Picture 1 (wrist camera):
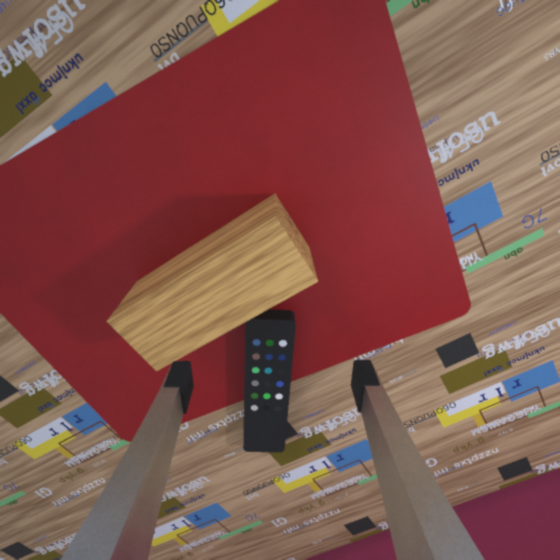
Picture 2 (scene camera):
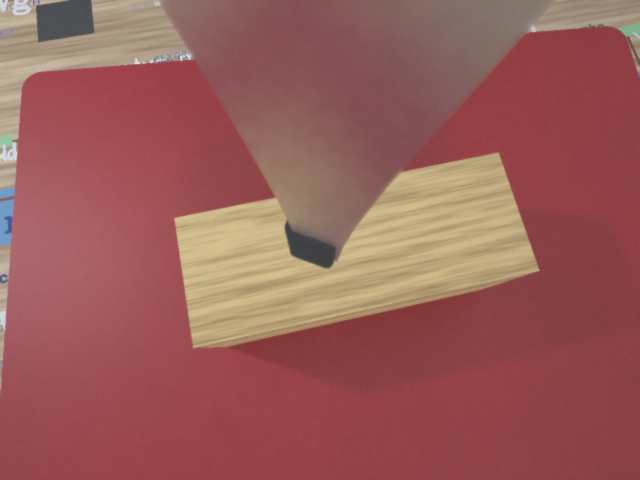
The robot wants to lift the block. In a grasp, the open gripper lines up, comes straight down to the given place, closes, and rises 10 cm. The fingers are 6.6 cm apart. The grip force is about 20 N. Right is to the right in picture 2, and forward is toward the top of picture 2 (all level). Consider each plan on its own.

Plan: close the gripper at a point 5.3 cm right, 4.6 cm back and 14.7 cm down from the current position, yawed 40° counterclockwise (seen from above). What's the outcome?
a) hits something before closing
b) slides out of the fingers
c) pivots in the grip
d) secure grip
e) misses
e

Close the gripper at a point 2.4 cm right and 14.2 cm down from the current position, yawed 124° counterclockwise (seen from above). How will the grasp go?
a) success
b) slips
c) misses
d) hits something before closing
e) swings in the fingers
a

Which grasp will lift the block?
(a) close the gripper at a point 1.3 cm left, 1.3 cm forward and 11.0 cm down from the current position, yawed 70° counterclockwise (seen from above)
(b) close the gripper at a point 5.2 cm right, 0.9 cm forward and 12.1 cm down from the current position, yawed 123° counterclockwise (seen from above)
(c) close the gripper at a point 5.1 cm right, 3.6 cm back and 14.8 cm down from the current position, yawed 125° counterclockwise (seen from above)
(b)

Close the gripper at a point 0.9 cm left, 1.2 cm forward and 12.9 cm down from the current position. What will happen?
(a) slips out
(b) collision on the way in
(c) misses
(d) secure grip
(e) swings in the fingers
b

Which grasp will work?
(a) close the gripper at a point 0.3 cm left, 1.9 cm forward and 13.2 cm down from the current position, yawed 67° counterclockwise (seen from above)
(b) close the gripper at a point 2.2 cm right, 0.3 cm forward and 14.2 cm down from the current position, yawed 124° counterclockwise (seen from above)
(b)

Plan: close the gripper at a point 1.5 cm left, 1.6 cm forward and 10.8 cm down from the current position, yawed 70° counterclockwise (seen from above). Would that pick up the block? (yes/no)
no

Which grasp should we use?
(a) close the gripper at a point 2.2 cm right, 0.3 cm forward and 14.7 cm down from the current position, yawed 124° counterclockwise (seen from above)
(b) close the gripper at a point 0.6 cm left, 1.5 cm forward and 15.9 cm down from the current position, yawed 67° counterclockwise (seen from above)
(a)
